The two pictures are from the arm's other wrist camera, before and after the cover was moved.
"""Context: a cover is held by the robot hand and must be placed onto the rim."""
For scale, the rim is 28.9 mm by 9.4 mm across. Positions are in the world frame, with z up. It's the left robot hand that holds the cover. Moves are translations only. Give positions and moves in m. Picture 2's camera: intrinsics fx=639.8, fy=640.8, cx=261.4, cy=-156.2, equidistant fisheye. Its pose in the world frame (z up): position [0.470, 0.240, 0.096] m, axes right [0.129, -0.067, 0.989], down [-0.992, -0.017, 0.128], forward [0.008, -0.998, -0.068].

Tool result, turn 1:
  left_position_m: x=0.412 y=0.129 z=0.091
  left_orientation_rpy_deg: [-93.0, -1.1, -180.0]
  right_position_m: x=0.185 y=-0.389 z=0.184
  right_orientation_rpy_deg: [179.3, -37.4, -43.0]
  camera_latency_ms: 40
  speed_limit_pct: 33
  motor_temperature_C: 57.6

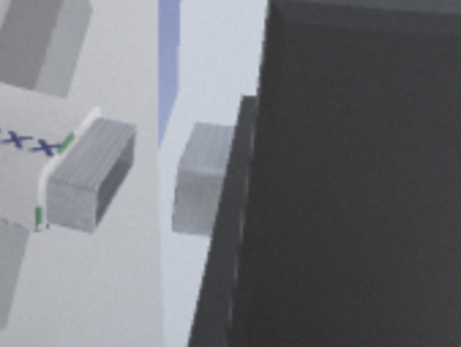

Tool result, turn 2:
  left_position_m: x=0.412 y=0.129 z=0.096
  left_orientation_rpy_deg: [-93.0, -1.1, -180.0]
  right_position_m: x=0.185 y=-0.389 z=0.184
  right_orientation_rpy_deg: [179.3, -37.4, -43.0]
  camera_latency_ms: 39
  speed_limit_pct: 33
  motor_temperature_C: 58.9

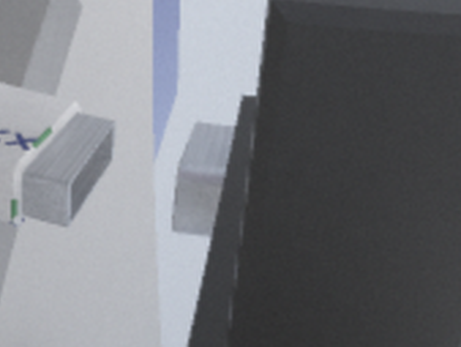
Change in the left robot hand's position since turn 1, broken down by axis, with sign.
x=0.000 y=0.000 z=0.005
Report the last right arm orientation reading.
[179.3, -37.4, -43.0]
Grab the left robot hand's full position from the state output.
x=0.412 y=0.129 z=0.096
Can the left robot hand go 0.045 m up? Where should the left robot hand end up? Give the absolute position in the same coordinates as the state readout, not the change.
x=0.412 y=0.129 z=0.141
